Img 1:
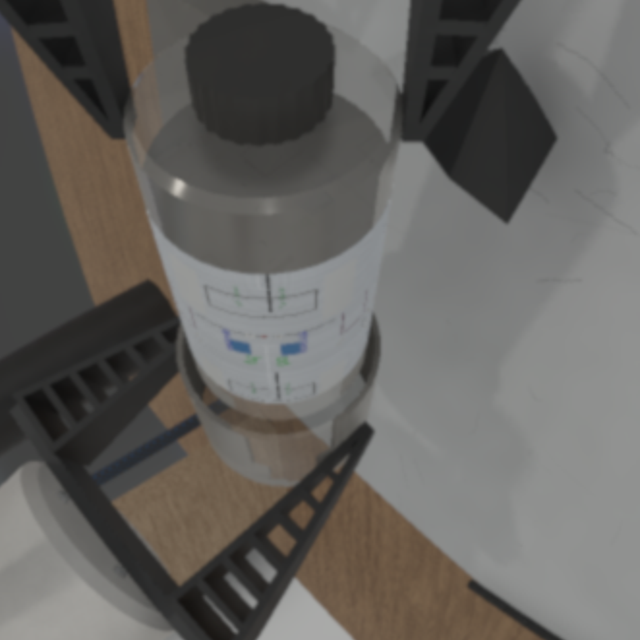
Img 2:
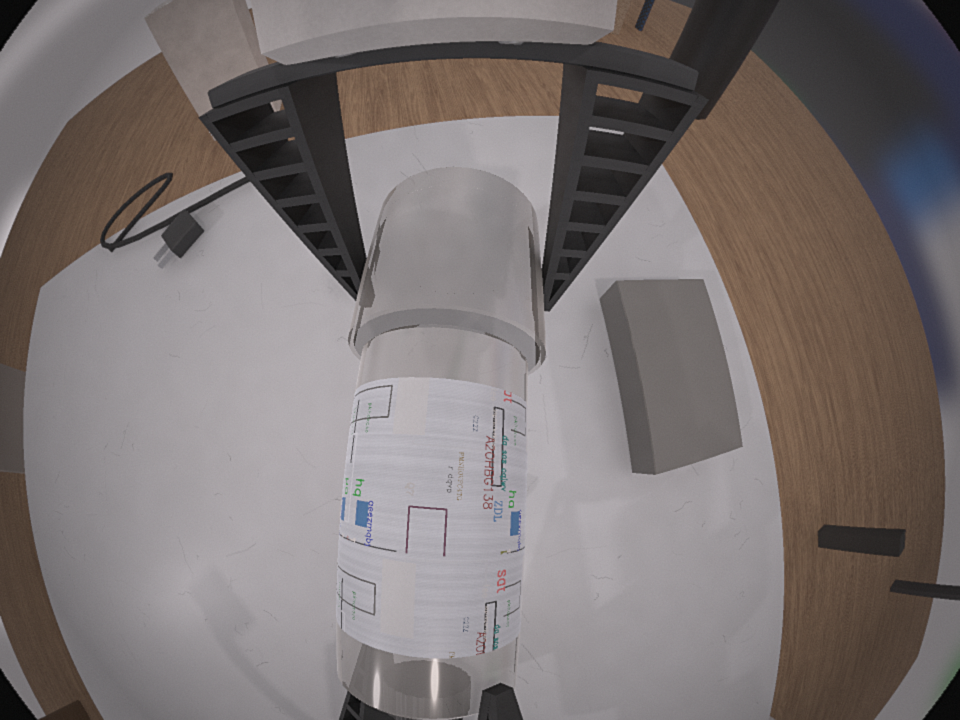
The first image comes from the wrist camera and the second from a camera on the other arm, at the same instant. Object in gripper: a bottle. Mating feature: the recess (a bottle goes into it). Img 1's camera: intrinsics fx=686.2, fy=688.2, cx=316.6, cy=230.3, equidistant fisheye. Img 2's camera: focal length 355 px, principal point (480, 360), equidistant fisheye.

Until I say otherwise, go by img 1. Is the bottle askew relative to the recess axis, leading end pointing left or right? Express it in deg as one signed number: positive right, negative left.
-1
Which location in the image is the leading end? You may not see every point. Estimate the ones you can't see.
(279, 340)
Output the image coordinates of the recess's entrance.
(278, 342)
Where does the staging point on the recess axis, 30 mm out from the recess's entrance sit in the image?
(273, 296)
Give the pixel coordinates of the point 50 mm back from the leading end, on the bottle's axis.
(273, 255)
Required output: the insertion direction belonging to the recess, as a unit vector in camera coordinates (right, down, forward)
[0.00, 0.58, 0.82]
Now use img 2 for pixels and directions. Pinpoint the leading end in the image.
(444, 360)
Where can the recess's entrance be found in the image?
(446, 356)
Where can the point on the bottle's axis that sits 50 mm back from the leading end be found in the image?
(433, 512)
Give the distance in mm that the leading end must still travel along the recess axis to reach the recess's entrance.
1.2 mm
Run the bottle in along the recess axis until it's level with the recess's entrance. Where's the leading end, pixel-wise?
(445, 357)
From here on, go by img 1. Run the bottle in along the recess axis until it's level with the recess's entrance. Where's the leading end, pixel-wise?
(279, 342)
